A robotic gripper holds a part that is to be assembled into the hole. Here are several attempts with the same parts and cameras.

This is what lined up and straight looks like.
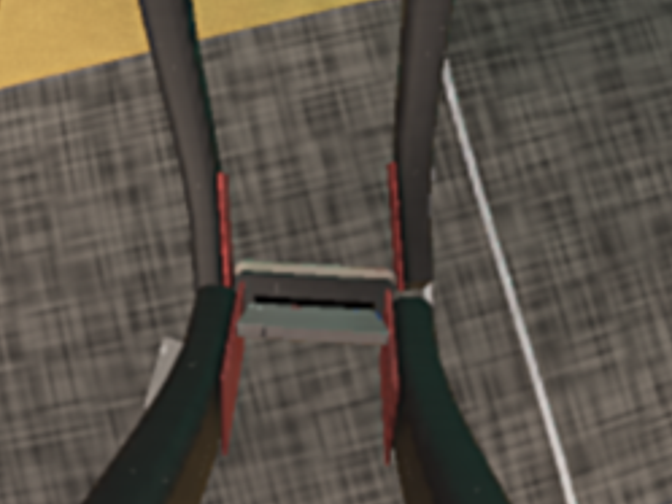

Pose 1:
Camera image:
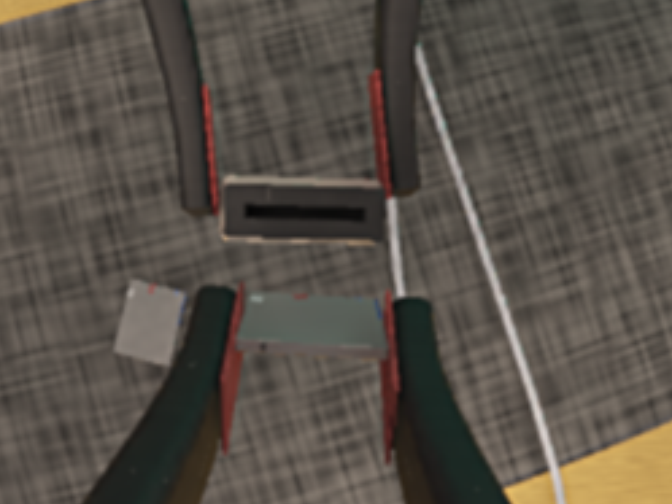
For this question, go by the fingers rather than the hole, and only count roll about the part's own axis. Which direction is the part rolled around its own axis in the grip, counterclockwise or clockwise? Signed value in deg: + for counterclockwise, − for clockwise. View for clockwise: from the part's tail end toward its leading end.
-0.3

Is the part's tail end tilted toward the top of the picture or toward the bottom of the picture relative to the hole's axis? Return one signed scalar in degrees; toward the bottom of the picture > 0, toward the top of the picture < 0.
6.6

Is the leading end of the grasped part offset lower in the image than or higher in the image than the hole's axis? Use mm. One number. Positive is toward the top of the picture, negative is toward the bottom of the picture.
-16

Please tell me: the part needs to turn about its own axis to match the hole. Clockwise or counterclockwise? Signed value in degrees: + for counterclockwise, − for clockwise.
1.9

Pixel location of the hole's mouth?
(304, 213)

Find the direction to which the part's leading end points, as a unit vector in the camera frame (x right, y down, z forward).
[-0.05, -0.02, 1.00]

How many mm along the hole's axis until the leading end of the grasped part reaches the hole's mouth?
Hard to tell from nearly end-on: roughly 0 to 20 mm. A look from the side would settle it.

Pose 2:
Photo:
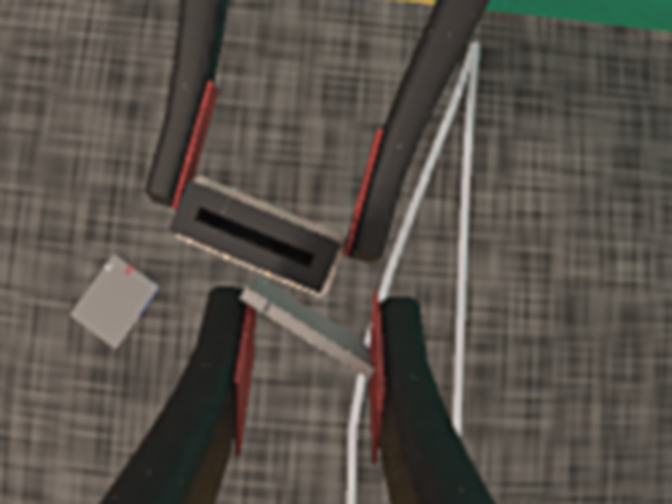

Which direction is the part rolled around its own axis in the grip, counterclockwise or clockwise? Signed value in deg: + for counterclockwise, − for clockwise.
-29.6

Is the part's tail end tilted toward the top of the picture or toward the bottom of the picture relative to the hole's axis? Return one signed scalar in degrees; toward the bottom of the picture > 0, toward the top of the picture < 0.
0.0

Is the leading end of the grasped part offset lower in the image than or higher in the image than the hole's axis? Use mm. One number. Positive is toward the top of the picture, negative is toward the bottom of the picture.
-14

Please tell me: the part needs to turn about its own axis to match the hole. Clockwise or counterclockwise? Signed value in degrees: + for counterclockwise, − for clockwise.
10.7

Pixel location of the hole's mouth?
(254, 237)

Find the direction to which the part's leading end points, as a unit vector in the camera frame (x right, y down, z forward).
[-0.06, 0.15, 0.99]

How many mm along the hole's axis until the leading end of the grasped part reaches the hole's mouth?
Hard to tell from nearly end-on: roughly 0 to 14 mm. A look from the side would settle it.

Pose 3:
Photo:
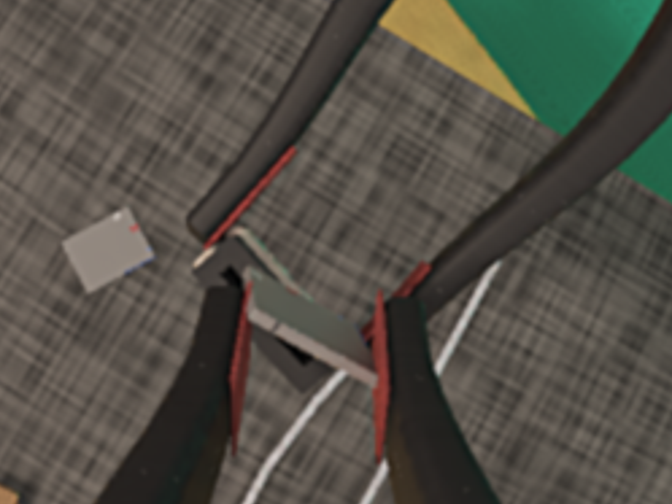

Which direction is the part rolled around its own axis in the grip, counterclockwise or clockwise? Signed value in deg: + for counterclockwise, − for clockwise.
-28.2

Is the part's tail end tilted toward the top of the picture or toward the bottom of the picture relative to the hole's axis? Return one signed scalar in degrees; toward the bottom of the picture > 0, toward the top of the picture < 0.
8.8

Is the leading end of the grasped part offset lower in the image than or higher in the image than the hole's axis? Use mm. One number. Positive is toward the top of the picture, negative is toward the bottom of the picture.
4

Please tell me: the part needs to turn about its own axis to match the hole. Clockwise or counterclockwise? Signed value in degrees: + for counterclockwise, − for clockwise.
-17.1

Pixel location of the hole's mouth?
(266, 316)

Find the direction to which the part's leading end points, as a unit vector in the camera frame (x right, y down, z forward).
[-0.16, -0.02, 0.99]

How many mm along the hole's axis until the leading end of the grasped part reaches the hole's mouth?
Hard to tell from nearly end-on: roughly 0 to 12 mm. A look from the side would settle it.

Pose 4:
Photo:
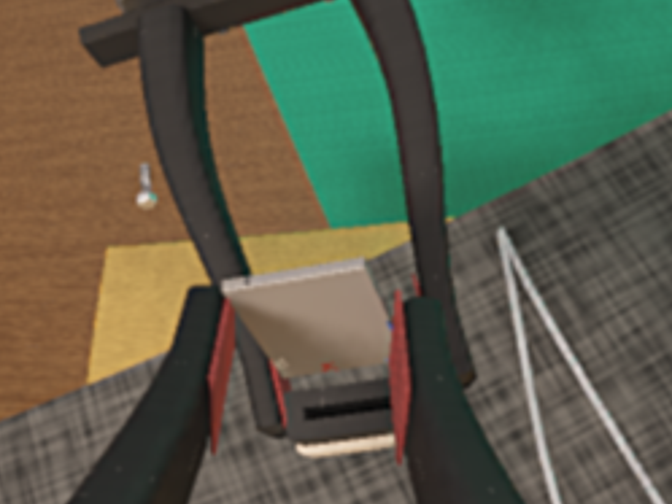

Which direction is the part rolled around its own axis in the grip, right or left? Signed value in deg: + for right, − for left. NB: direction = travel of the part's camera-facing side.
3.2

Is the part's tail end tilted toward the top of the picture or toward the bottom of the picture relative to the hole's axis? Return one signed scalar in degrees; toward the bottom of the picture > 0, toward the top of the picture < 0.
-17.0

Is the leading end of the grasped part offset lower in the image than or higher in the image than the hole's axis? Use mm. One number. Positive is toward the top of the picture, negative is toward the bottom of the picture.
4

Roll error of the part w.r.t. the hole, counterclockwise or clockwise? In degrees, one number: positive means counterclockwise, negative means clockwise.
-1.3

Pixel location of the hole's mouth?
(359, 406)

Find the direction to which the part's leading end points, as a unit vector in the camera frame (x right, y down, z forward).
[0.24, 0.69, 0.68]

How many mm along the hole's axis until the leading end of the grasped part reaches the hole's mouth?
Hard to tell from nearly end-on: roughly 16 to 37 mm. A look from the side would settle it.

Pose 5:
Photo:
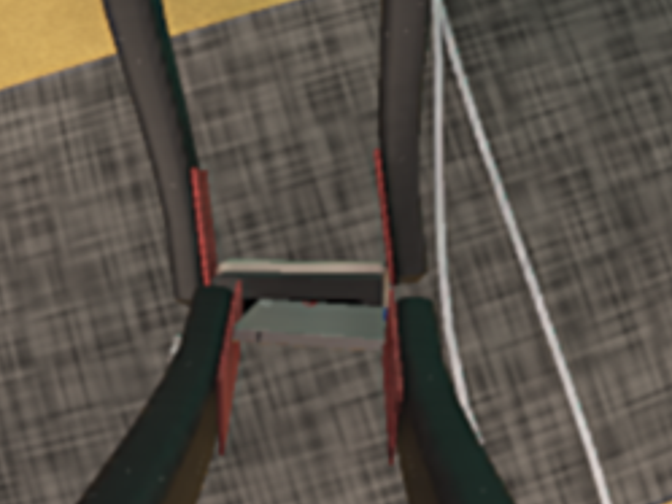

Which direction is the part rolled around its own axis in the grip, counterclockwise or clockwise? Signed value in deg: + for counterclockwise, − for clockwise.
0.1

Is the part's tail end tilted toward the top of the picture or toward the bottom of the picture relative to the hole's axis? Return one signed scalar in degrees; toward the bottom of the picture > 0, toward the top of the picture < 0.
1.7

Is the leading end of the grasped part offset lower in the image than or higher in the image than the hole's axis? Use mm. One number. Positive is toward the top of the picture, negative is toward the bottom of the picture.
0

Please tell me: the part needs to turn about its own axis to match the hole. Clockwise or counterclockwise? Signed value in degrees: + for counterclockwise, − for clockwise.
2.9

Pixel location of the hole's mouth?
(297, 307)

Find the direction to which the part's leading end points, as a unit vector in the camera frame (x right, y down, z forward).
[0.03, 0.09, 1.00]

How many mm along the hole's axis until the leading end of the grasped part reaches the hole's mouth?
Hard to tell from nearly end-on: roughly 0 to 7 mm. A look from the side would settle it.

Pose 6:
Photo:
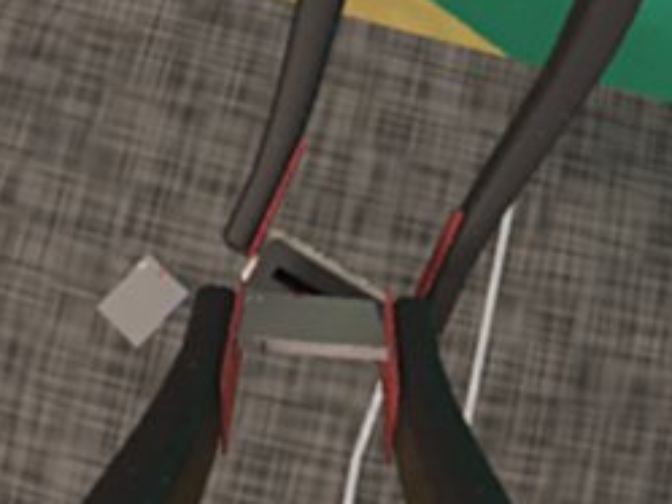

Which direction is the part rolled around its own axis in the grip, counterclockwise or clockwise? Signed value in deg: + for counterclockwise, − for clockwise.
-1.6

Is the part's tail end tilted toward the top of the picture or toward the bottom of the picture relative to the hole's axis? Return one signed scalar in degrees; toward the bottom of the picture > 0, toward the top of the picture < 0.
8.2

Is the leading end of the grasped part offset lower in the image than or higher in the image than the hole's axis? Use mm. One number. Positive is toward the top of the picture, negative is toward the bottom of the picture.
2

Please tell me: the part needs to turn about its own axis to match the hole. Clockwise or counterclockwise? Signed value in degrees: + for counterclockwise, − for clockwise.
-26.6

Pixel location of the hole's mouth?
(326, 303)

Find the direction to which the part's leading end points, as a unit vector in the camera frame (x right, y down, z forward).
[-0.06, 0.00, 1.00]

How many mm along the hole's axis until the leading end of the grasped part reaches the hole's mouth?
Hard to tell from nearly end-on: roughly 0 to 19 mm. A look from the side would settle it.

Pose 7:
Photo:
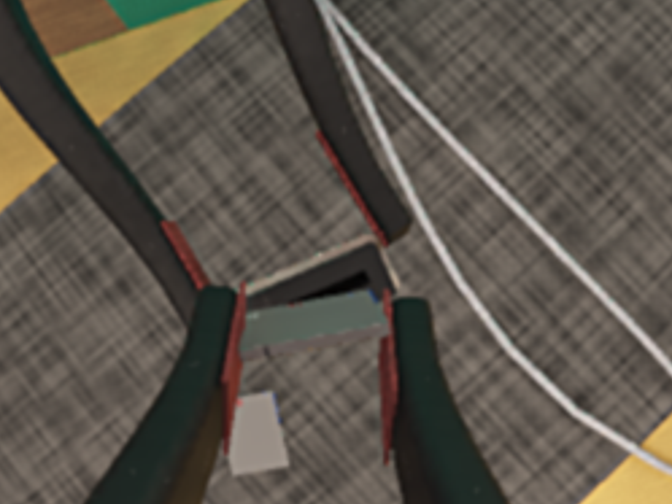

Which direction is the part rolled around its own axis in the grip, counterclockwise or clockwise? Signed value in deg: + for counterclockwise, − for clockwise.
13.7

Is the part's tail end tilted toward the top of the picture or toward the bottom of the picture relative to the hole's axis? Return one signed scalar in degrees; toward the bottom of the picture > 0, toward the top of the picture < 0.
5.0

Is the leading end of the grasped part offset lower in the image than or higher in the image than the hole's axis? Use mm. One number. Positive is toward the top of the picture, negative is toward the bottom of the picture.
0

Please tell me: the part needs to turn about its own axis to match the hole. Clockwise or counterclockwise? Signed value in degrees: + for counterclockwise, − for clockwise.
13.5

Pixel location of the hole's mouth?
(310, 301)

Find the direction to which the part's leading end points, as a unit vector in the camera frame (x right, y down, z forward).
[-0.09, 0.06, 0.99]

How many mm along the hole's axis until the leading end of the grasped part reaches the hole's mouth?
Hard to tell from nearly end-on: roughly 0 to 11 mm. A look from the side would settle it.
